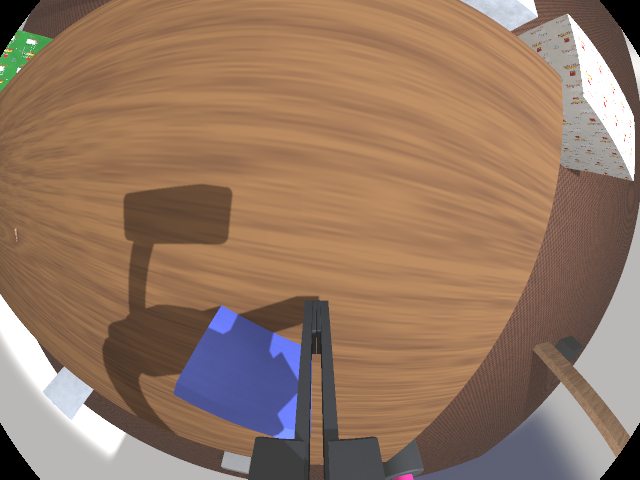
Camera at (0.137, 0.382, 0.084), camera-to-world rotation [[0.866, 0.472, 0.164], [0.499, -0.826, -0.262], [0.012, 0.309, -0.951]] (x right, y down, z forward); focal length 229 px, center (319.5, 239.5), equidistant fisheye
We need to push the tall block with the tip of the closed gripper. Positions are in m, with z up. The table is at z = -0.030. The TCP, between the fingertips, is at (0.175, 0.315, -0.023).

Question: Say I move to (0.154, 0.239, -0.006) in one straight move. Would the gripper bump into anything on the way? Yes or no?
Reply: Yes

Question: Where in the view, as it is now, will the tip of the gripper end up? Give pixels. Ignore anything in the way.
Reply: (234, 385)

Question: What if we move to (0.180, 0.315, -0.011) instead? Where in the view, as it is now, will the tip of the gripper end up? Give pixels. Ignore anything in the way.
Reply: (325, 328)
